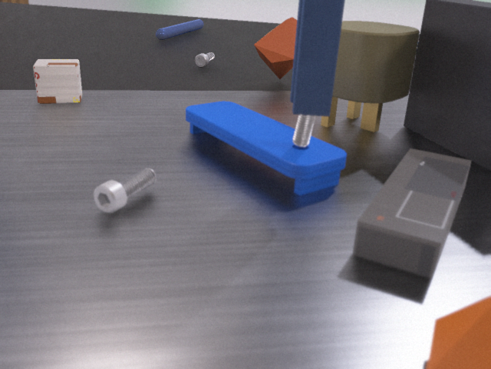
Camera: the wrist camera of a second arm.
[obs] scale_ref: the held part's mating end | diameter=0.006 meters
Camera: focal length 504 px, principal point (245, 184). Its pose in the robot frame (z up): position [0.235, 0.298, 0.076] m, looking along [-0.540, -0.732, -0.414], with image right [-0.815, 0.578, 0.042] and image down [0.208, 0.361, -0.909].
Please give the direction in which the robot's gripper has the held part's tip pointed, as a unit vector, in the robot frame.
[-0.08, -0.28, -0.96]
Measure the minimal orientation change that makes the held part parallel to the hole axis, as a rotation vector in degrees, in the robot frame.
[16, -5, 0]
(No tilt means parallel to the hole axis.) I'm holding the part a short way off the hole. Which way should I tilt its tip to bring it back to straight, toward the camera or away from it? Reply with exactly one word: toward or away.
toward
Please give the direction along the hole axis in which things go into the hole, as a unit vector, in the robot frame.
[0.00, 0.00, -1.00]
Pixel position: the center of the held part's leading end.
(300, 142)
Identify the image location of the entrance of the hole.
(300, 146)
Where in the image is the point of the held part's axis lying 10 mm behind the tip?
(306, 119)
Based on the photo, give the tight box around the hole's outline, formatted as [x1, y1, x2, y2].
[292, 144, 309, 149]
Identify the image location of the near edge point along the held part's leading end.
(299, 146)
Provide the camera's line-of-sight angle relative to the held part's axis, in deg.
55.7 degrees
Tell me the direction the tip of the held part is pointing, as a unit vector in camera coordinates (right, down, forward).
[-0.13, 0.75, 0.65]
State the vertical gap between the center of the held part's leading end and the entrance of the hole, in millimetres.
2.0 mm
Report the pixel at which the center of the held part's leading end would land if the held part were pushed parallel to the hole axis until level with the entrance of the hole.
(300, 147)
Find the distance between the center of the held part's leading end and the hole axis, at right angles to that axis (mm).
0.7 mm
